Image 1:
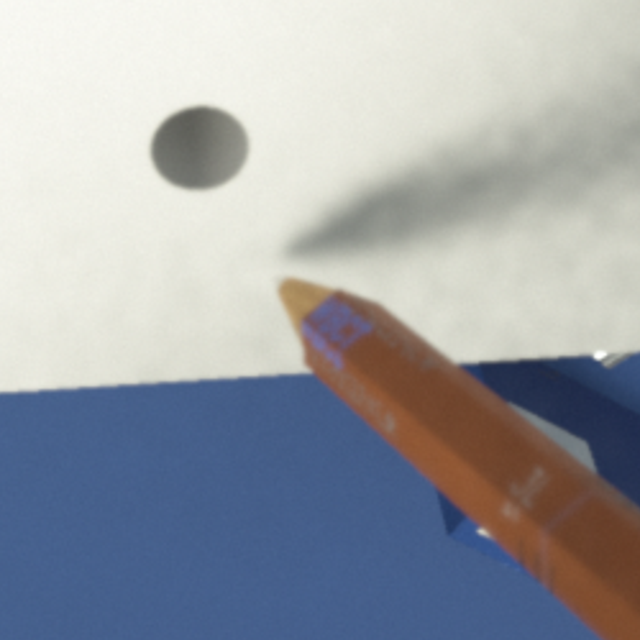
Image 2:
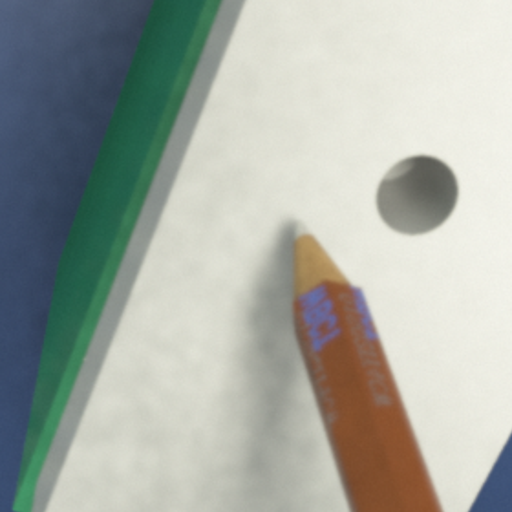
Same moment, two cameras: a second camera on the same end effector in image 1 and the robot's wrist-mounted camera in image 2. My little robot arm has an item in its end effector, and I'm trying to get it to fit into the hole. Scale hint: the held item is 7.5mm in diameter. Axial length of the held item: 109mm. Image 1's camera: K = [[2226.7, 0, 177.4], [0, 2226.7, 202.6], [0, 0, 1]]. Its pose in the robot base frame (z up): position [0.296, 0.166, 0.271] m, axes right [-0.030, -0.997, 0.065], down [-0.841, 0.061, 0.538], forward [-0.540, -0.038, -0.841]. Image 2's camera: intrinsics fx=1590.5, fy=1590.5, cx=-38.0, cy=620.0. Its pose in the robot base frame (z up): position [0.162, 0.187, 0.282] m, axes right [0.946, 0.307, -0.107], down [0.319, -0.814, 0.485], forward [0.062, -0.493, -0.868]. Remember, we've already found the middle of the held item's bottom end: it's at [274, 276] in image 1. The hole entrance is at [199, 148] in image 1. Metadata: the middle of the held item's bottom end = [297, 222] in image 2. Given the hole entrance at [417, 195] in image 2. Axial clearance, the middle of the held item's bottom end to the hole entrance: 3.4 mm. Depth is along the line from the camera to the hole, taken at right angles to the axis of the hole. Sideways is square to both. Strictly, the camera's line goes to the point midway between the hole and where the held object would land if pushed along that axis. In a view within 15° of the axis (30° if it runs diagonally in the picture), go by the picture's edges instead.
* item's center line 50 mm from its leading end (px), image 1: [561, 520]
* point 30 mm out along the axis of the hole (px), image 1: [231, 370]
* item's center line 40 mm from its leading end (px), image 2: [391, 498]
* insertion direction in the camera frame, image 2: [0.11, -0.48, 0.87]
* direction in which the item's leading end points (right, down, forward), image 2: [-0.06, -0.75, 0.66]
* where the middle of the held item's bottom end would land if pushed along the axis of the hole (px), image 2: [295, 213]
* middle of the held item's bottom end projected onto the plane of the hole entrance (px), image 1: [270, 253]
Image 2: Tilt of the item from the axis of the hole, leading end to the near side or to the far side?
near side
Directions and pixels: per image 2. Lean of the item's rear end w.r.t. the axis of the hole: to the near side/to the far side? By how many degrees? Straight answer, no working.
far side, 21°
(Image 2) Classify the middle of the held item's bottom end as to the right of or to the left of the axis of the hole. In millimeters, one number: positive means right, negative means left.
-12
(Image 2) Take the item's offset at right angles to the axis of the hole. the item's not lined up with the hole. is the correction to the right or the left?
to the right
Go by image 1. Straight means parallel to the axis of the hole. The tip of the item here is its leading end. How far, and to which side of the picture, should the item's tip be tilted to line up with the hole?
17° to the right
